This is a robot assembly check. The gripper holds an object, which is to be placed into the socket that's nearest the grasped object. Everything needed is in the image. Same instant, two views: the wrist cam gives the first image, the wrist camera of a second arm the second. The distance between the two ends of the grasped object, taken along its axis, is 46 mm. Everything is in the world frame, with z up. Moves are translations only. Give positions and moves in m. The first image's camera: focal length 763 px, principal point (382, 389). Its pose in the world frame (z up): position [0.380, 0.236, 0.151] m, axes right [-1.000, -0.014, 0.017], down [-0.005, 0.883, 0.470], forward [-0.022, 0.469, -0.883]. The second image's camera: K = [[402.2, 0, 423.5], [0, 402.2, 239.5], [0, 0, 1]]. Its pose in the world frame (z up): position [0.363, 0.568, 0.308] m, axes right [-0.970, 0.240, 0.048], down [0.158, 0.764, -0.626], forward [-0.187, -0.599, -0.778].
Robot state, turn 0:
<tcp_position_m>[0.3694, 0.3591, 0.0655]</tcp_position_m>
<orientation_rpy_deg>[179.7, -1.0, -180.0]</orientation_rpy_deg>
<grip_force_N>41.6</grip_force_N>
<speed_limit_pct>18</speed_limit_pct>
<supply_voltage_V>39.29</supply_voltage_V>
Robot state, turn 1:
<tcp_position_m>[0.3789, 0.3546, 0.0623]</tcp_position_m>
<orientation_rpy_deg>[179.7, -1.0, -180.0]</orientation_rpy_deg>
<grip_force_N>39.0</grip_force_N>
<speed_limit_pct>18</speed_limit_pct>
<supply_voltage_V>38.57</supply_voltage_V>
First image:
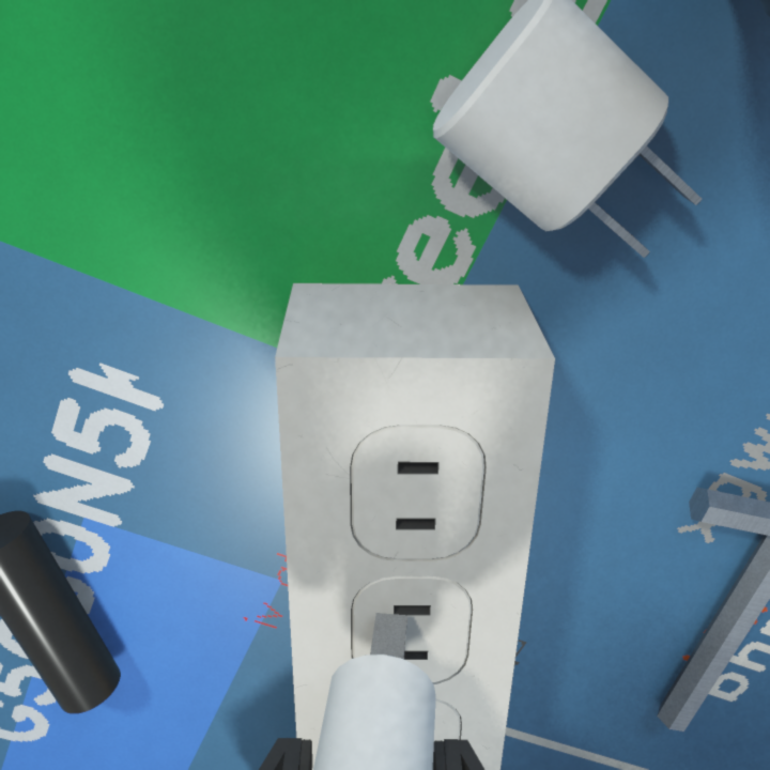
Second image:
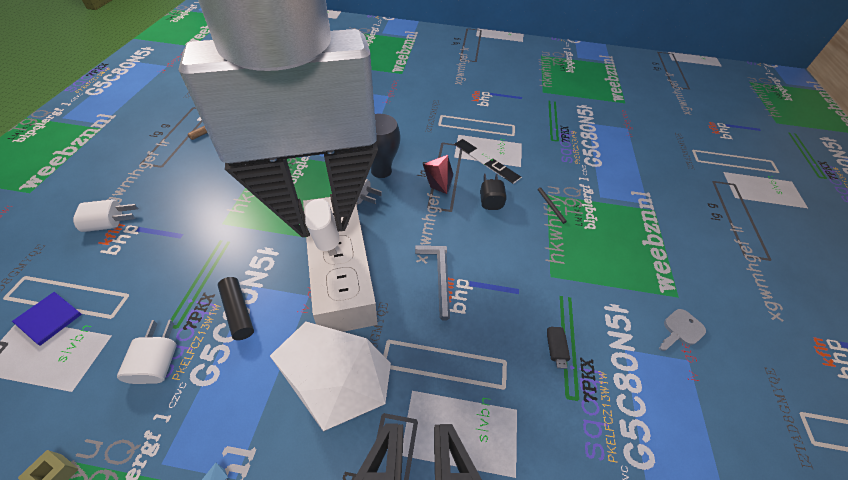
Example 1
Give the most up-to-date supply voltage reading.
38.57 V

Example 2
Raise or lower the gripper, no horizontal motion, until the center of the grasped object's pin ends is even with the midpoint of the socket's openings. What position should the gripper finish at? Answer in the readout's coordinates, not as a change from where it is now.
[0.3789, 0.3546, 0.0608]

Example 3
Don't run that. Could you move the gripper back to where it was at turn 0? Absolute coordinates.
[0.3694, 0.3591, 0.0655]
